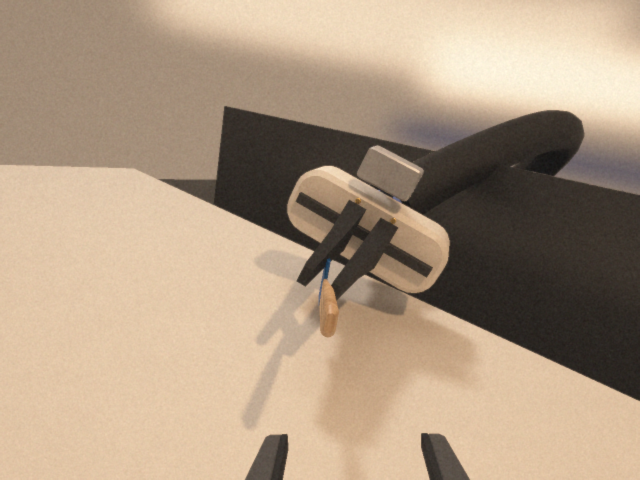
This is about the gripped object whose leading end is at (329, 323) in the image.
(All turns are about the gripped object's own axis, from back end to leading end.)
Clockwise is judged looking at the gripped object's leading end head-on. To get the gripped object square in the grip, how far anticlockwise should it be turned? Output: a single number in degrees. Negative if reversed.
-20

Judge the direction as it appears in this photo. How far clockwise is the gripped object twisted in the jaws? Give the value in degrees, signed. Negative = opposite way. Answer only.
-20
